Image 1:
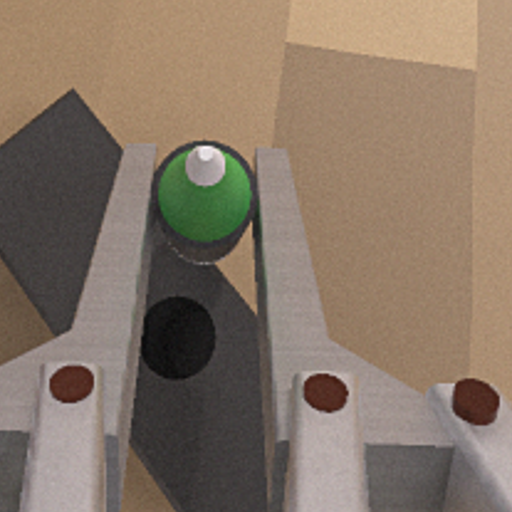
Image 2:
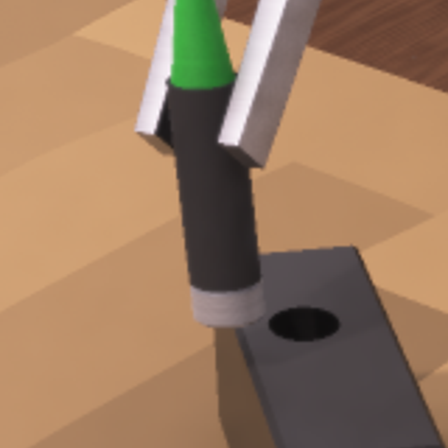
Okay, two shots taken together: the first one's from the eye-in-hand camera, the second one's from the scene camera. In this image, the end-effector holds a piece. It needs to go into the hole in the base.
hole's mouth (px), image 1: (176, 337)
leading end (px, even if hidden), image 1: (203, 224)
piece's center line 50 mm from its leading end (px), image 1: (204, 195)
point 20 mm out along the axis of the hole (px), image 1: (161, 332)
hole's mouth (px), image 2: (304, 324)
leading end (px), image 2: (229, 317)
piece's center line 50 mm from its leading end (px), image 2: (204, 87)
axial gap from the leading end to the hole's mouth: 9.8 mm
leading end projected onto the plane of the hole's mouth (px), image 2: (231, 357)
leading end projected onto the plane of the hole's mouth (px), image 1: (208, 232)
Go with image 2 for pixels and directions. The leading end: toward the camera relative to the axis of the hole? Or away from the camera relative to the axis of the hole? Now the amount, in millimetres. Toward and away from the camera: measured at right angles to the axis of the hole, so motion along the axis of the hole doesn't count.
toward, 14.5 mm
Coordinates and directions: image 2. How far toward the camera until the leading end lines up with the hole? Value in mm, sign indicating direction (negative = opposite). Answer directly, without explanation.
-14.5
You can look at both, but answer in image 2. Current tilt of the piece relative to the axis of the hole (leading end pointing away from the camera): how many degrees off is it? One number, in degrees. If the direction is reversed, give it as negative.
-7
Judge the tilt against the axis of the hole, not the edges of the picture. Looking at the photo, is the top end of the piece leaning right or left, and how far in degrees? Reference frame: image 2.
Left, 3°
